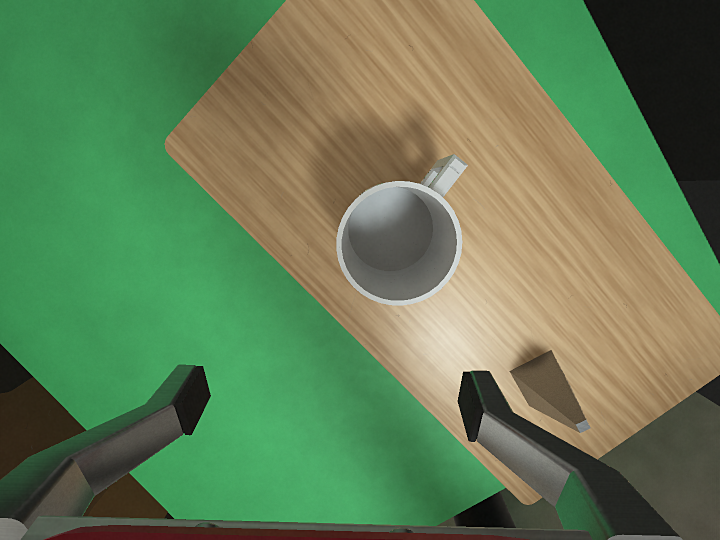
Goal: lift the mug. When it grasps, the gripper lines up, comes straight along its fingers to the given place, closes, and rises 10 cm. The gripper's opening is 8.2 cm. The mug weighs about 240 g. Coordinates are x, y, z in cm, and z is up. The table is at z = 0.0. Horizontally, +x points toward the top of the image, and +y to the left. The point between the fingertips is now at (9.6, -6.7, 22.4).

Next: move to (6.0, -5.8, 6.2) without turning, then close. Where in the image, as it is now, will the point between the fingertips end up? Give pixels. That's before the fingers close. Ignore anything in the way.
(341, 315)

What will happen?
The fingers miss it, and close on air.

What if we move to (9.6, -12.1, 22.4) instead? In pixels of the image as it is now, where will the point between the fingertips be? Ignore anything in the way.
(499, 385)

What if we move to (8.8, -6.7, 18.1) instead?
(342, 349)
